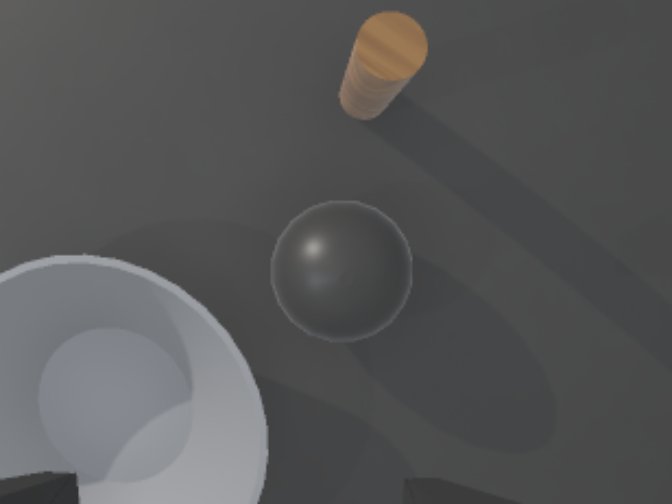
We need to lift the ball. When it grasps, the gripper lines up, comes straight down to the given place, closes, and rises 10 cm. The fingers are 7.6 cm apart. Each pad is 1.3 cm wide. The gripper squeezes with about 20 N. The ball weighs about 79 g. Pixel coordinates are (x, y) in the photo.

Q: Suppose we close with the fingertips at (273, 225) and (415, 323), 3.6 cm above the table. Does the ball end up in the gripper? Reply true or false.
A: true
